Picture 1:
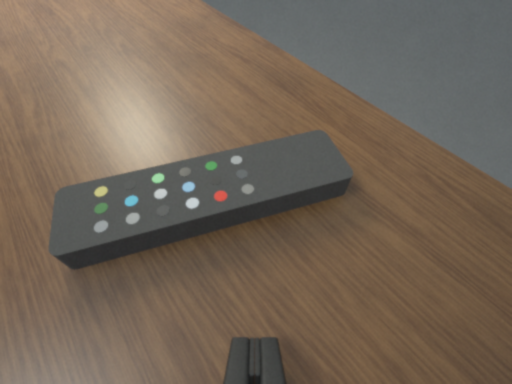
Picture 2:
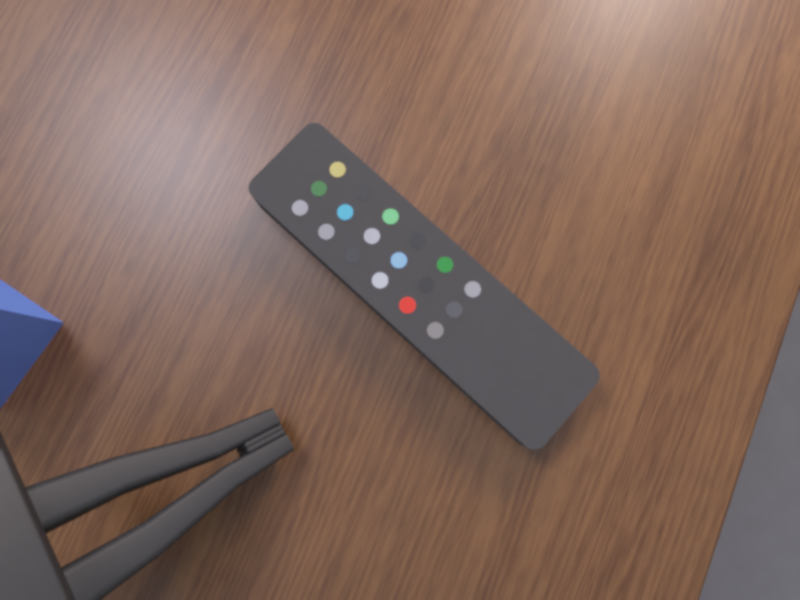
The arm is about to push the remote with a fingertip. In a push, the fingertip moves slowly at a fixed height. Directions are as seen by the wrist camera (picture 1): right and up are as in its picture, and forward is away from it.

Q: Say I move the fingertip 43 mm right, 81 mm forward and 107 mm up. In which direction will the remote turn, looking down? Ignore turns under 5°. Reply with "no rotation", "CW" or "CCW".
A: CCW

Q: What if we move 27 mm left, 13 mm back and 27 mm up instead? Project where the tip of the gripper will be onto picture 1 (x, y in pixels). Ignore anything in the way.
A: [185, 297]
